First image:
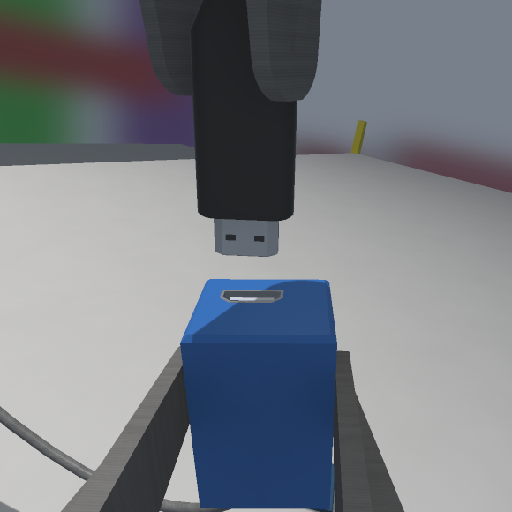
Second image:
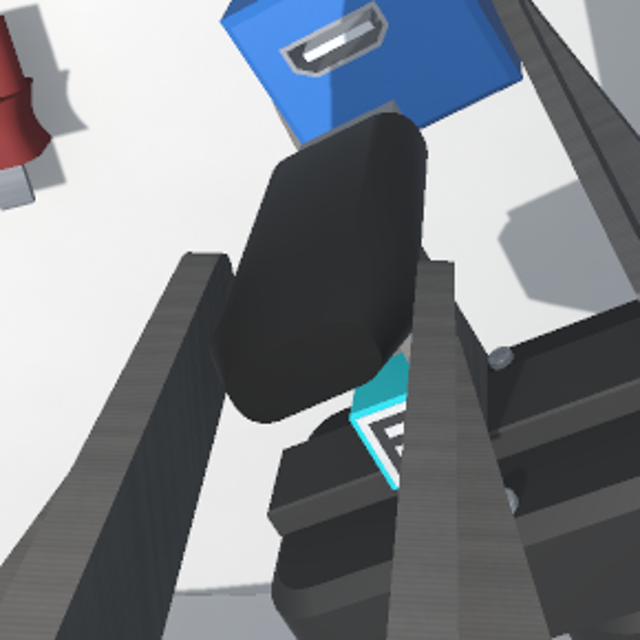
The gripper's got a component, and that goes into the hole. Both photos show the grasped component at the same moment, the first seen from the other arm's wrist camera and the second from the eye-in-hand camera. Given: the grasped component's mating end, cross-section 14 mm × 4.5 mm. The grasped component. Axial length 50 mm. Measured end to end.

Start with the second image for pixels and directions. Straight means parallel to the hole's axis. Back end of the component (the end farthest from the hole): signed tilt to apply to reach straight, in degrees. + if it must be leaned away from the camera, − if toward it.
3°
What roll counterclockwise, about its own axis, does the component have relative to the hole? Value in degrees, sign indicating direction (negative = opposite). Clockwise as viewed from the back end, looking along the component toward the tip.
-1
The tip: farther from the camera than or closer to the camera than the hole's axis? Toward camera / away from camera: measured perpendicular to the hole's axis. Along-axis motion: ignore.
Farther
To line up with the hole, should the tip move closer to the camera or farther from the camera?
Closer
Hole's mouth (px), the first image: (251, 296)
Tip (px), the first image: (246, 252)
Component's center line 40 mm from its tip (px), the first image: (245, 58)
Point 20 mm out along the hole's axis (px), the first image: (248, 221)
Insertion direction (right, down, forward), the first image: [-0.01, 0.92, 0.39]
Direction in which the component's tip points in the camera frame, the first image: [-0.04, 0.94, 0.35]
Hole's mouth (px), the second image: (337, 43)
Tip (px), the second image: (355, 135)
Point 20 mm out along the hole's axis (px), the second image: (320, 106)
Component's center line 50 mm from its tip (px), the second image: (303, 371)
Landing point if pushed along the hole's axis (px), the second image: (365, 85)
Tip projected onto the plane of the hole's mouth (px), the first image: (249, 312)
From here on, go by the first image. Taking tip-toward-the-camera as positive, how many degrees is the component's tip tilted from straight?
3 degrees
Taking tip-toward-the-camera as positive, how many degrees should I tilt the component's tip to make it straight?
-3 degrees
